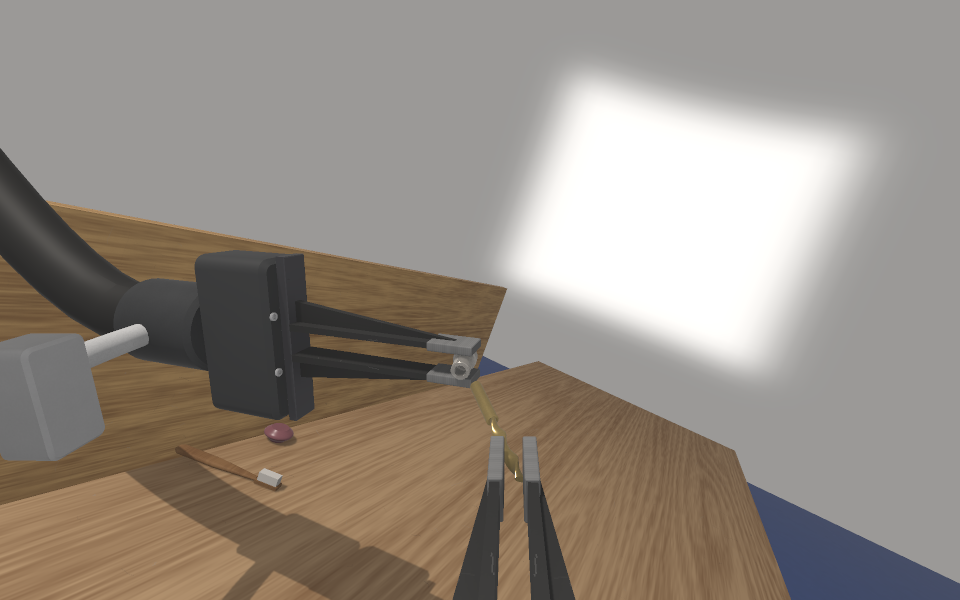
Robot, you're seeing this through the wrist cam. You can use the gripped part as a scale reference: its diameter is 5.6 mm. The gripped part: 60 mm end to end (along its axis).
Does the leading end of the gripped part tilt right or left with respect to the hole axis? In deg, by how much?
left, 25 deg
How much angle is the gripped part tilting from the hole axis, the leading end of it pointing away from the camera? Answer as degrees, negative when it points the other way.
-5
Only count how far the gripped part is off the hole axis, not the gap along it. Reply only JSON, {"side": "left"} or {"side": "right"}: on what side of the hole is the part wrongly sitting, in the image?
{"side": "right"}
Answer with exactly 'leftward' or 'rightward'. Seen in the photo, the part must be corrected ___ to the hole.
leftward
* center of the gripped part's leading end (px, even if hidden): (475, 385)
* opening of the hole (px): (460, 371)
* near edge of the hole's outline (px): (461, 366)
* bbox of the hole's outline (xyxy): [454, 365, 465, 376]
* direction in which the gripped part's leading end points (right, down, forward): [-0.28, -0.42, 0.86]
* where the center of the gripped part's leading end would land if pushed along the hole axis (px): (479, 372)
